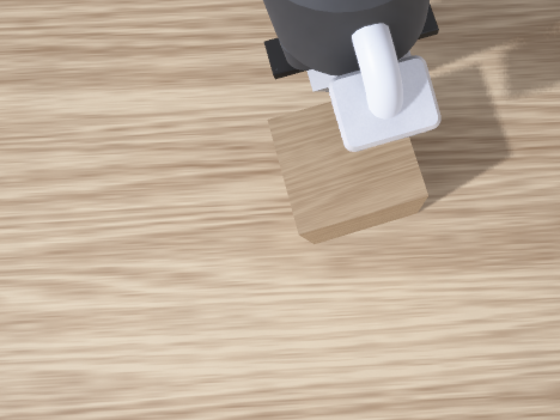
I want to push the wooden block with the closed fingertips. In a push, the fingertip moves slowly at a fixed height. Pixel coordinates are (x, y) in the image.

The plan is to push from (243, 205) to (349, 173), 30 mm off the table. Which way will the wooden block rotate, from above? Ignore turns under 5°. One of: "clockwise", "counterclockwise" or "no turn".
no turn
